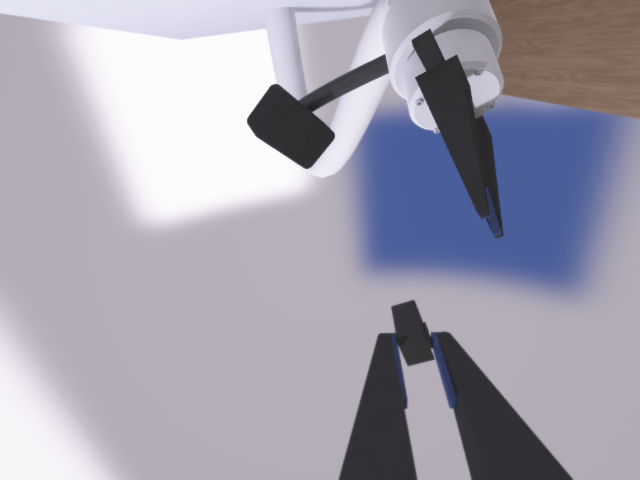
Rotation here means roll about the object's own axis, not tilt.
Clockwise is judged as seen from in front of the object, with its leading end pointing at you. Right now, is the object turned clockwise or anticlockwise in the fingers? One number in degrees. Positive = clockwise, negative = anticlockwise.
19
